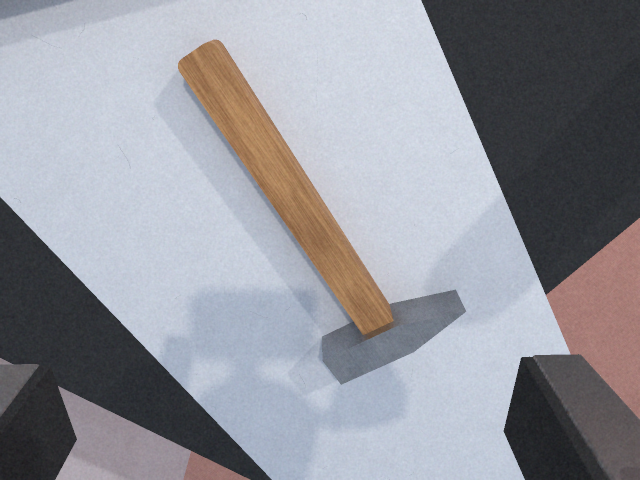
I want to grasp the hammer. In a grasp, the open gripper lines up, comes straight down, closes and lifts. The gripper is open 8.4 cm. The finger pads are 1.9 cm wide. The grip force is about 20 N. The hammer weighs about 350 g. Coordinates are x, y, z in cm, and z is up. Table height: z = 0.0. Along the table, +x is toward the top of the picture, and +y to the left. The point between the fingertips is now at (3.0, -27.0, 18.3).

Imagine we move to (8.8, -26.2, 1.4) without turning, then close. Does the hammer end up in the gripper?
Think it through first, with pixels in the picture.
Open fingertips: (192, 24) and (377, 21)
Their height above the table: 1.4 cm
Way in: clear.
The fingers overlap it by 0.3 cm from their tips.
They meet a corner or a slope.
That's too steep for friction to hold.
Answer: No.
